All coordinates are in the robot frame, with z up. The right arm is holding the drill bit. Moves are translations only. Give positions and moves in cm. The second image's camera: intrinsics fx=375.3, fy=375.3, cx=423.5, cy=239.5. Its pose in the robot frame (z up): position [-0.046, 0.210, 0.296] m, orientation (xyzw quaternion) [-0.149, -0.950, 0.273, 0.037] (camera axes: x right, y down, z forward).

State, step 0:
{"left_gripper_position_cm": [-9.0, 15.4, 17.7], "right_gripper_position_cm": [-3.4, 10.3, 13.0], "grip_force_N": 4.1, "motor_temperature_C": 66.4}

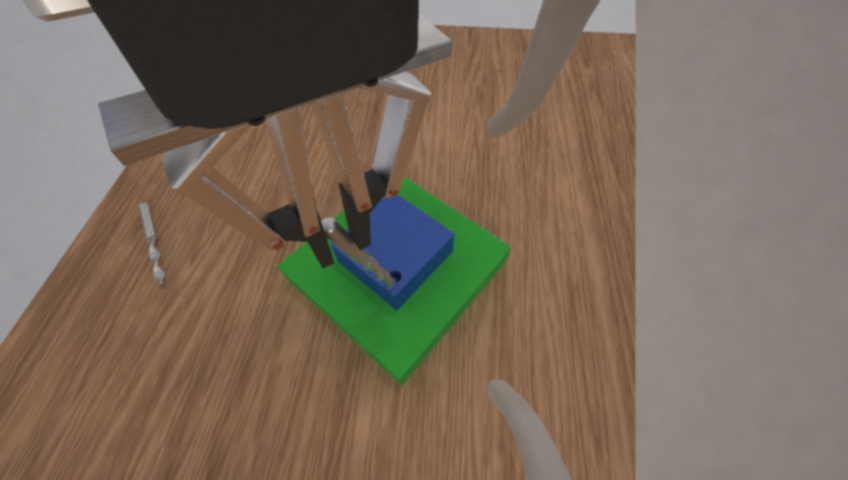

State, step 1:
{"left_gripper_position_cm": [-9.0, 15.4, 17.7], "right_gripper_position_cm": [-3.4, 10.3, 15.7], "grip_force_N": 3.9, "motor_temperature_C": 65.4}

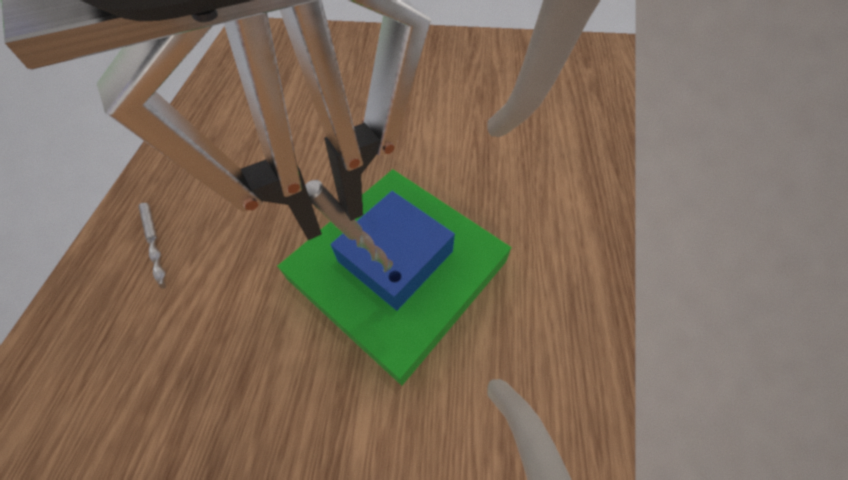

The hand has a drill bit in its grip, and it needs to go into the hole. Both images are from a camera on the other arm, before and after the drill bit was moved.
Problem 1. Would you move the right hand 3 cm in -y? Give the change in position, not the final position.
[0.0, -3.0, 0.0]

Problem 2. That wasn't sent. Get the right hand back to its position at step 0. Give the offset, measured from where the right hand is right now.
[0.0, 0.0, -2.7]
